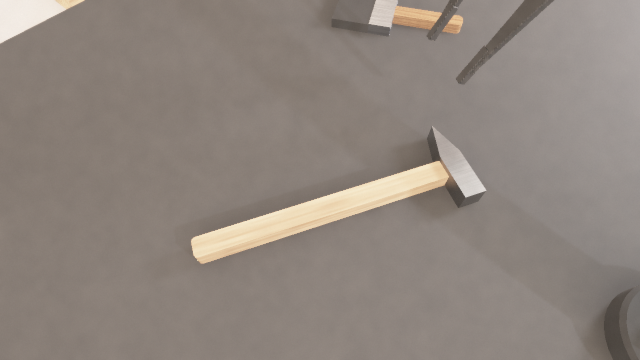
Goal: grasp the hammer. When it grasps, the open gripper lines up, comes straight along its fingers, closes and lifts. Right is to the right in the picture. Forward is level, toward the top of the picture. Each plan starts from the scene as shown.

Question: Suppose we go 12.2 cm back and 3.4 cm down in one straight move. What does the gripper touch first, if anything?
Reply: The hammer

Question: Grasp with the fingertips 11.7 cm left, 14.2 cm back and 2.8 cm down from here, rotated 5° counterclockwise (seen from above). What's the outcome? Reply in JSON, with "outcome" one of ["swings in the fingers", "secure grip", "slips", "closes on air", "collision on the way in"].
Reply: {"outcome": "closes on air"}
